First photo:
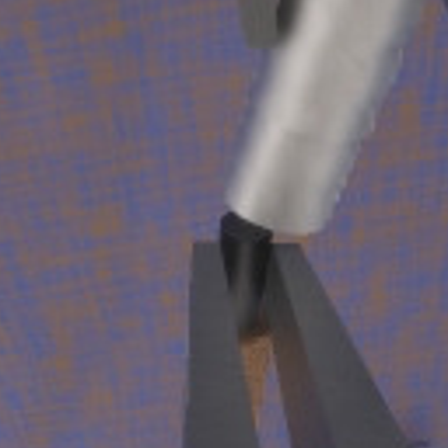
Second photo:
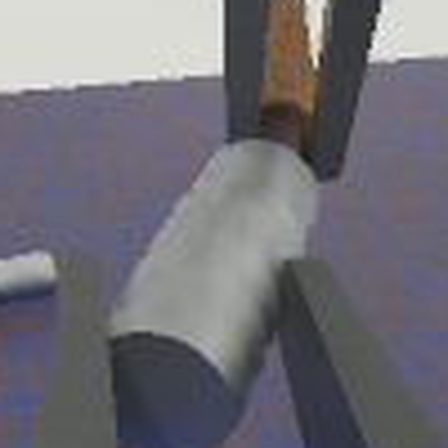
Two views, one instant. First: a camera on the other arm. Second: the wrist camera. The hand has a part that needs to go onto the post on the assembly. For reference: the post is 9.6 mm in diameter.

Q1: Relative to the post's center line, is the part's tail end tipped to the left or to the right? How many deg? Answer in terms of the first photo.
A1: right, 11 degrees

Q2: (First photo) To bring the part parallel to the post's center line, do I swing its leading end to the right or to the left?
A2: right

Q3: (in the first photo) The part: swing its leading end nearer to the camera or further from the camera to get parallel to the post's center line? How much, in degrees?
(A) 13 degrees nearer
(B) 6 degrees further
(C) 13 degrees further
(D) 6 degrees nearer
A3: B
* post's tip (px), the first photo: (246, 224)
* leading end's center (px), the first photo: (273, 201)
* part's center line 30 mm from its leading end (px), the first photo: (334, 43)
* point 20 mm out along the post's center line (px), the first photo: (258, 129)
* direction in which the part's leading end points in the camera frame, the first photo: [-0.23, 0.77, 0.59]
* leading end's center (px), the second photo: (259, 195)
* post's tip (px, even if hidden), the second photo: (283, 186)
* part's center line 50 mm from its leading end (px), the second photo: (179, 352)
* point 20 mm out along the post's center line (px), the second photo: (285, 234)
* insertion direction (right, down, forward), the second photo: [0.15, -0.46, 0.87]
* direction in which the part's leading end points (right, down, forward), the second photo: [0.35, -0.50, 0.79]
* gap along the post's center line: 5.6 mm
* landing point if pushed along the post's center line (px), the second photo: (258, 182)
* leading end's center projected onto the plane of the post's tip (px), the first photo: (270, 226)
